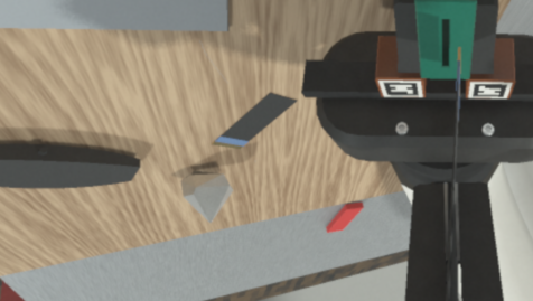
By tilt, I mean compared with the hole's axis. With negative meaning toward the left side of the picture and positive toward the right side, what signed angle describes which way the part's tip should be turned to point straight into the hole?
-2°
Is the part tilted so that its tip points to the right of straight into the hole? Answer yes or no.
yes
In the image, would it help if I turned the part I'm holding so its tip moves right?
No
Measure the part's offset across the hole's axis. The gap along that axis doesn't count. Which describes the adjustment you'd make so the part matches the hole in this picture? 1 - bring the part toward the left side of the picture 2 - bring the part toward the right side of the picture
1
